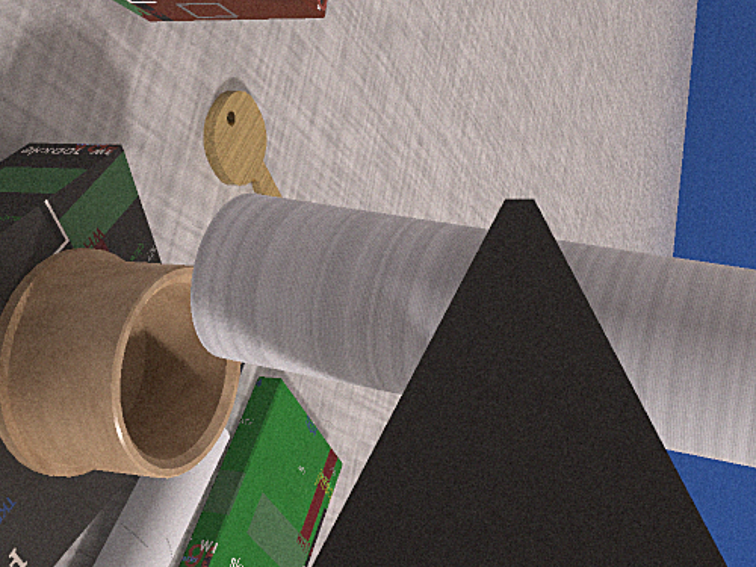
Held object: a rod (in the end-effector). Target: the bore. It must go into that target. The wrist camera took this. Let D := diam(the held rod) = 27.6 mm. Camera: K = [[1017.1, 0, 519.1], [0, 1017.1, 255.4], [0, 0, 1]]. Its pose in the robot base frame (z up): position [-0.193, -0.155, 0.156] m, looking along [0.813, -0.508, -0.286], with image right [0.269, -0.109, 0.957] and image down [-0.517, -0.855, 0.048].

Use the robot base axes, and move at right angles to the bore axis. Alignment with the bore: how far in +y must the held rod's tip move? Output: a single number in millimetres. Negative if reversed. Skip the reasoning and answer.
-21.5

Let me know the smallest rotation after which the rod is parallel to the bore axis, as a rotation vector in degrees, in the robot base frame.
[-5, 3, 0]

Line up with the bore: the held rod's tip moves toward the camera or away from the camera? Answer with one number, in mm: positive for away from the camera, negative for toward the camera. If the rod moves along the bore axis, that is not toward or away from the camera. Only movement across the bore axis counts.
13.0

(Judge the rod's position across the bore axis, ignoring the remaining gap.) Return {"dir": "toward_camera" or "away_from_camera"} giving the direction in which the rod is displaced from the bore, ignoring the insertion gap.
{"dir": "toward_camera"}

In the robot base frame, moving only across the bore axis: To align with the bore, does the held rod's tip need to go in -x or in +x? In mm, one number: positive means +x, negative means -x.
0.0

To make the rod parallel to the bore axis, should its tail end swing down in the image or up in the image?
Up

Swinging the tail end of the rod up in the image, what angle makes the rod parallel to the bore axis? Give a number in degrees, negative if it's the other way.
6

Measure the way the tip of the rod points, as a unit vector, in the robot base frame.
[0.05, 0.09, -0.99]

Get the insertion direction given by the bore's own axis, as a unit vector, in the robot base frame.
[0.00, 0.00, -1.00]

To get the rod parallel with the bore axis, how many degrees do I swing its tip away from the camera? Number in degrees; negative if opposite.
1
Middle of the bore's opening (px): (184, 370)
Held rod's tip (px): (240, 275)
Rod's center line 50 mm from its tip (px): (528, 327)
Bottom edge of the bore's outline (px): (174, 460)
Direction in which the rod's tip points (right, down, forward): [-0.95, -0.15, 0.28]
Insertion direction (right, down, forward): [-0.96, -0.05, 0.29]
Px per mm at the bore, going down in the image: 5.6
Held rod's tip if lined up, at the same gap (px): (271, 378)
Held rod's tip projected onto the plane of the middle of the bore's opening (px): (149, 270)
